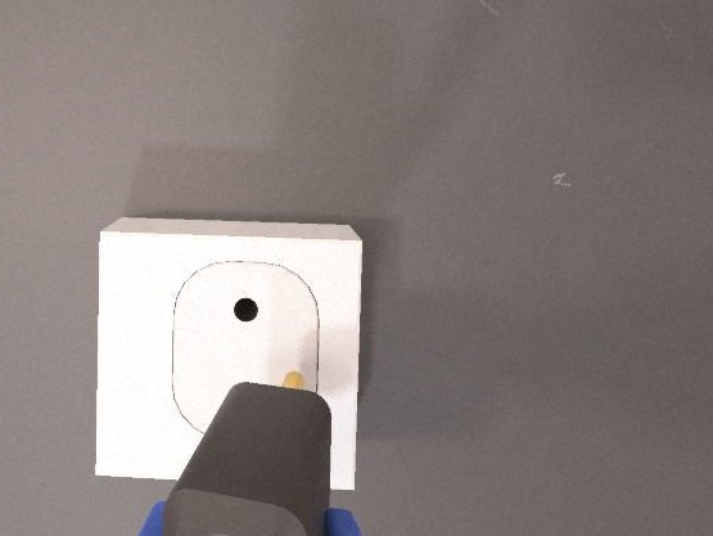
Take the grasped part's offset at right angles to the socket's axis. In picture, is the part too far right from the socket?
Yes

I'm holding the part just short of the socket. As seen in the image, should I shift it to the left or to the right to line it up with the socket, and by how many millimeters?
To the left, 10.5 mm

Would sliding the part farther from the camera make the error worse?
Yes

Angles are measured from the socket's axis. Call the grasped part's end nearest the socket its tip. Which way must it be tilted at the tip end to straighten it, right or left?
left
